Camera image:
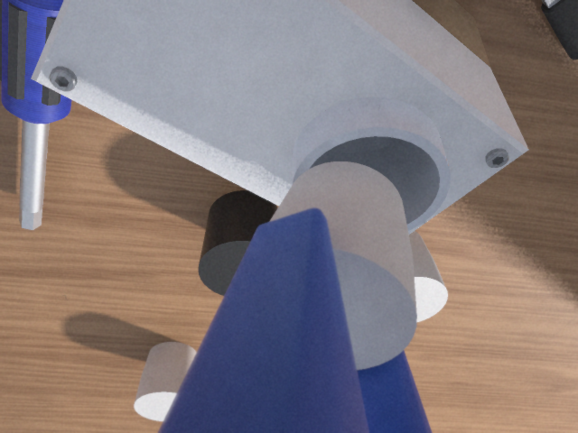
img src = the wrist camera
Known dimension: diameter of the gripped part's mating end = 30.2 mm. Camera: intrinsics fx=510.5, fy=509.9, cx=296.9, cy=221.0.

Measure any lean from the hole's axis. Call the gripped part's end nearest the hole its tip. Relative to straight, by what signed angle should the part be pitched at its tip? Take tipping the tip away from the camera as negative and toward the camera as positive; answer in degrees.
+11°
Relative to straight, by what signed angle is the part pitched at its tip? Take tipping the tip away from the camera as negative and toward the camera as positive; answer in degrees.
-11°
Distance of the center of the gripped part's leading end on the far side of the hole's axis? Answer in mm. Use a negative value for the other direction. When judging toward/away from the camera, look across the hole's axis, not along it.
2
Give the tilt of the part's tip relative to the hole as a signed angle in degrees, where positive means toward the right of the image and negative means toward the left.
+9°
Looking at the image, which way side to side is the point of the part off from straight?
Right
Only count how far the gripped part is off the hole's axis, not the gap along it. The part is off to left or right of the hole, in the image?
Left
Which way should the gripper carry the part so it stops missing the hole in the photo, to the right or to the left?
It should carry it to the right.
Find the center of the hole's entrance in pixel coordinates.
x=370, y=190
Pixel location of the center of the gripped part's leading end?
x=344, y=211
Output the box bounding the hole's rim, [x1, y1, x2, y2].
[302, 136, 439, 234]
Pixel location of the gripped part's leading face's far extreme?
x=348, y=255
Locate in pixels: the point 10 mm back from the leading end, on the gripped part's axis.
x=338, y=240
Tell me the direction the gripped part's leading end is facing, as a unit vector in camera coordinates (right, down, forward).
[0.18, -0.62, 0.77]
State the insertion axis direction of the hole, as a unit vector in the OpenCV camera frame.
[0.00, -0.74, 0.67]
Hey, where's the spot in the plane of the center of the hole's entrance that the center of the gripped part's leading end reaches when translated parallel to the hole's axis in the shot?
x=343, y=199
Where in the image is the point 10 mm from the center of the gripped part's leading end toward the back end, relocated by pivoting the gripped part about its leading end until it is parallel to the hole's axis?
x=347, y=246
